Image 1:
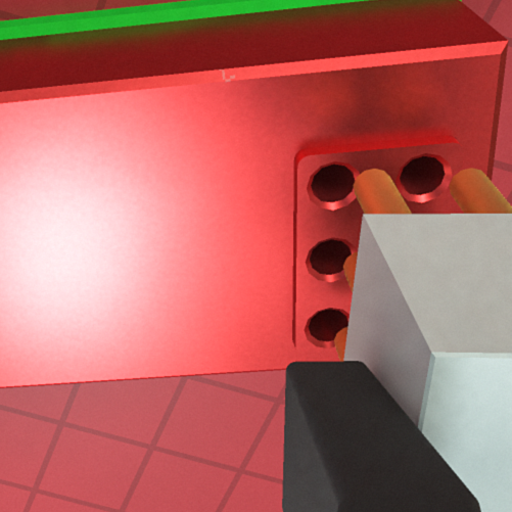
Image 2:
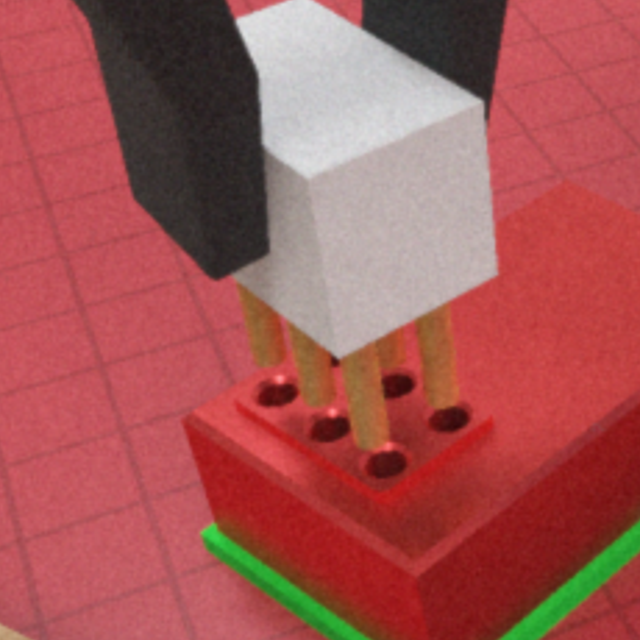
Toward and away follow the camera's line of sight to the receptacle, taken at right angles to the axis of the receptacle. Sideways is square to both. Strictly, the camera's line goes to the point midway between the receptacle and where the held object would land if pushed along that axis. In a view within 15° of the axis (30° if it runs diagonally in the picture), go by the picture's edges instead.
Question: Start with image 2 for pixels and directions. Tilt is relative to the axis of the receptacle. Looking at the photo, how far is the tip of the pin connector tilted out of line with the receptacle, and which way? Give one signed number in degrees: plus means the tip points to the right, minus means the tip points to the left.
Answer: -2°

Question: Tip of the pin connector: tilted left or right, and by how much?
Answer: Left by 2°

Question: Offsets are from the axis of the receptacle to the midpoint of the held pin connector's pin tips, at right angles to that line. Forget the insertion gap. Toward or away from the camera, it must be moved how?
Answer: Away from the camera

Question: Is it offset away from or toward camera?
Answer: Toward

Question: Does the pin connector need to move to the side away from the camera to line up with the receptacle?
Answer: Yes

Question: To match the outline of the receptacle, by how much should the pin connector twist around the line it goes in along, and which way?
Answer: Anticlockwise, 5°.

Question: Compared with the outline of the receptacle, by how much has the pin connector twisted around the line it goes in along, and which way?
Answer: Clockwise, 5°.
